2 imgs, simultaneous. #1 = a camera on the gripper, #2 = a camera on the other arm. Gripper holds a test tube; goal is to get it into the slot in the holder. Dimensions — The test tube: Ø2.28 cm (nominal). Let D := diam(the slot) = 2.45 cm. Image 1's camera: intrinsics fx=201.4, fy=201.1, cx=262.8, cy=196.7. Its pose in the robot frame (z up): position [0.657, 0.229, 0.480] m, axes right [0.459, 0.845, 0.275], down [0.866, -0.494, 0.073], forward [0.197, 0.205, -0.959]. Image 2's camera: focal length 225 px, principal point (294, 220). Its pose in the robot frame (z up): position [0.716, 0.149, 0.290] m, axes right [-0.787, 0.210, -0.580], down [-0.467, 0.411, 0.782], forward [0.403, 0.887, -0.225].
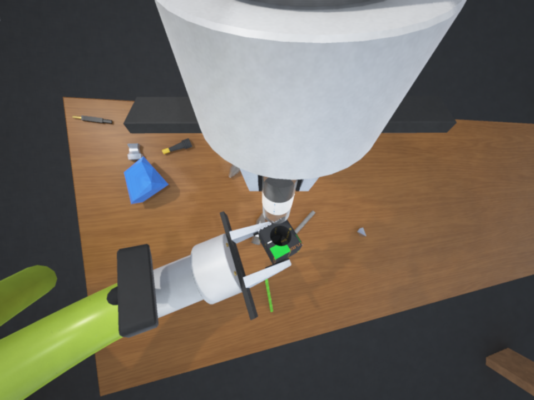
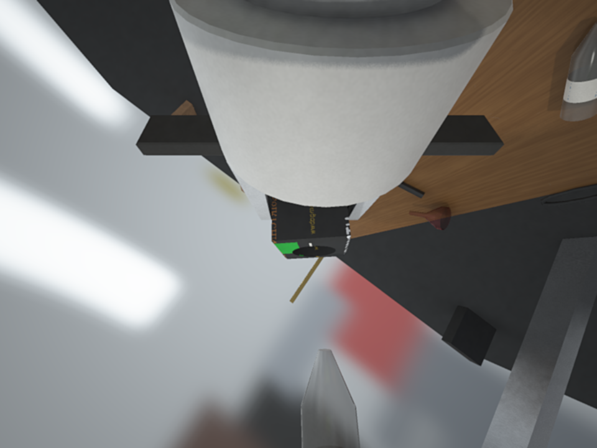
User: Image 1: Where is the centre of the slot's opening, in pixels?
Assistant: (280, 235)

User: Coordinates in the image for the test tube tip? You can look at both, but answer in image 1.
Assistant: (275, 220)

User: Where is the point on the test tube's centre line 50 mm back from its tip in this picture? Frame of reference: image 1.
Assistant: (278, 193)

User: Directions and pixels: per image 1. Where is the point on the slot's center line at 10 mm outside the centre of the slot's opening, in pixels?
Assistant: (281, 232)

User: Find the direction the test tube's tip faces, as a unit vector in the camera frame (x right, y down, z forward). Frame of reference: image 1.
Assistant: [0.01, 0.49, 0.87]

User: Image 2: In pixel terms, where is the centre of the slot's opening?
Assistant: (313, 251)

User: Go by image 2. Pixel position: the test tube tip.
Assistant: (324, 349)

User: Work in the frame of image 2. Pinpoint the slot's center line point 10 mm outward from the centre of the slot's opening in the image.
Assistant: (314, 269)

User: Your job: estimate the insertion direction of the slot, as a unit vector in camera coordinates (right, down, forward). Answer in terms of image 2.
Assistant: [-0.02, -0.93, 0.37]

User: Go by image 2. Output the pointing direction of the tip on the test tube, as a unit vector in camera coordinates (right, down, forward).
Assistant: [-0.02, -0.93, 0.37]

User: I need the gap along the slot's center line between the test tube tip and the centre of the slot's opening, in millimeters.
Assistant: 47.3 mm

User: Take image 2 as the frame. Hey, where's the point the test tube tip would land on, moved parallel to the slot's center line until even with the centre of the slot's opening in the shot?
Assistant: (318, 247)

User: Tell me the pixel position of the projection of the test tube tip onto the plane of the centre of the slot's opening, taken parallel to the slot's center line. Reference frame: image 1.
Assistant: (273, 236)

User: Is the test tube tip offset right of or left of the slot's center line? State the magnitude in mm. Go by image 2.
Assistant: Right, 2.4 mm

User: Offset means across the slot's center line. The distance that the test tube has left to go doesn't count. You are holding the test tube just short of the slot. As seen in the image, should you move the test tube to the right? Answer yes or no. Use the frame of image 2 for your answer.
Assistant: No

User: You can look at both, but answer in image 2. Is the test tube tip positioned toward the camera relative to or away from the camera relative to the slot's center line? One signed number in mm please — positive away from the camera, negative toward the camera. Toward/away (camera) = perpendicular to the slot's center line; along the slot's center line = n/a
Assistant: -8.4

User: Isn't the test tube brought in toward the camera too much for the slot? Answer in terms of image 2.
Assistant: Yes
